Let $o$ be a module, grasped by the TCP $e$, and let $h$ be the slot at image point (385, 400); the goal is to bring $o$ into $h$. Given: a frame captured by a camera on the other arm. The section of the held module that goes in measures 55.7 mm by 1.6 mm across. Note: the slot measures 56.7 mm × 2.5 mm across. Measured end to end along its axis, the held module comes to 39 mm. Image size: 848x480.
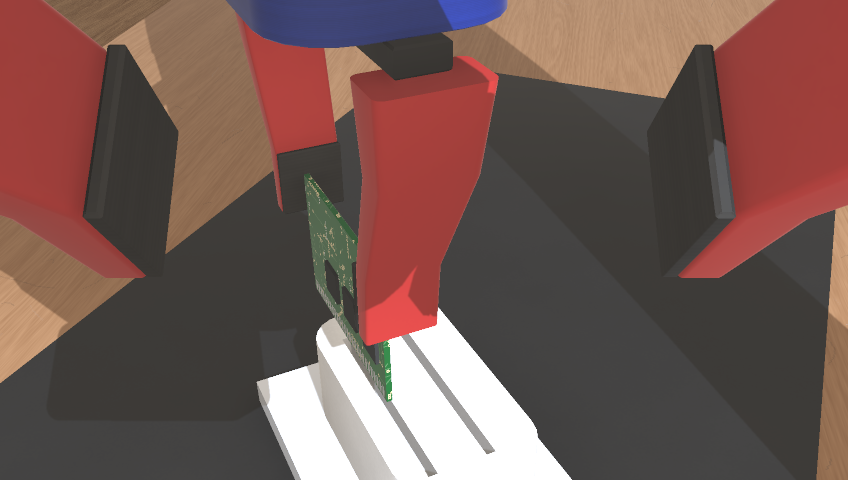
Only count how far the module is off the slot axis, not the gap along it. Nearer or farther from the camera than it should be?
farther
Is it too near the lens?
No
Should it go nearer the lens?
Yes
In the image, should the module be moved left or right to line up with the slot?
Right
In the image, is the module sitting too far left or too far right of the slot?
Left
